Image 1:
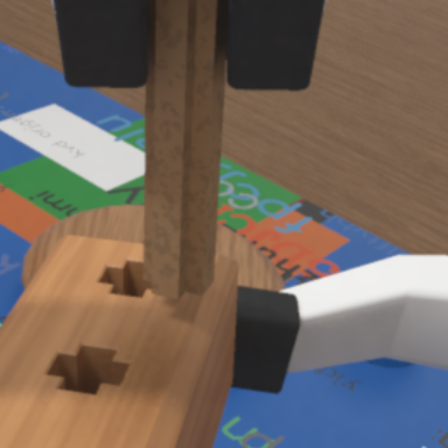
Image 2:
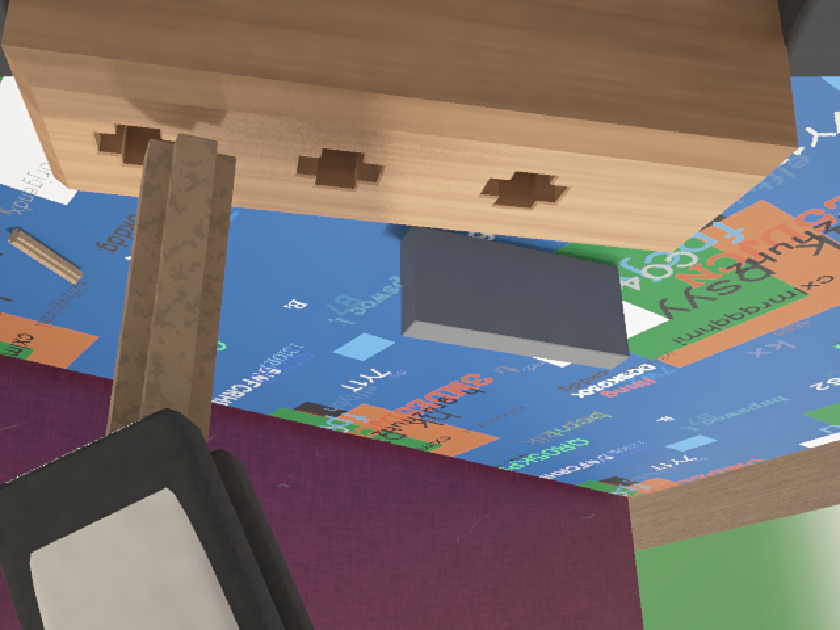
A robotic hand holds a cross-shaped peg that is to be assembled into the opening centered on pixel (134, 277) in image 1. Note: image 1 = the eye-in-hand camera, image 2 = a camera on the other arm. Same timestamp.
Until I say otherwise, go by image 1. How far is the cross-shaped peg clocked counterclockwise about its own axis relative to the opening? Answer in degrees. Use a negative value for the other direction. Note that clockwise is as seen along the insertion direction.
-12
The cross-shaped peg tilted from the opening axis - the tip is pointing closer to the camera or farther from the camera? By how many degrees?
0°
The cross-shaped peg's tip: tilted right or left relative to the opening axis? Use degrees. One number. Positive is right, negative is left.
-1
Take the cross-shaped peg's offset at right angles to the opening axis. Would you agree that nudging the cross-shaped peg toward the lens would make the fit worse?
Yes
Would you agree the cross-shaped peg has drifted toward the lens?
Yes
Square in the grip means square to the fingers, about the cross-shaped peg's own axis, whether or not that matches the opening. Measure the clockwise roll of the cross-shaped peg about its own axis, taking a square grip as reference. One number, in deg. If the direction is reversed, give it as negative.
24
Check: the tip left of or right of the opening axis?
right
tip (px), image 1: (178, 282)
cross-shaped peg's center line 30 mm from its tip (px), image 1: (187, 29)
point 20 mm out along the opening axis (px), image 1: (132, 127)
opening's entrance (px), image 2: (140, 148)
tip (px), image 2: (190, 155)
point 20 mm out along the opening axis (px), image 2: (112, 348)
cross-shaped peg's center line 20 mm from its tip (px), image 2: (164, 372)
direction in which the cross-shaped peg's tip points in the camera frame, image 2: [0.03, -0.94, 0.33]
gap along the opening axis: 4 mm
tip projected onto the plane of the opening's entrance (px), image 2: (194, 119)
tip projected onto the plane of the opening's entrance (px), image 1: (178, 307)
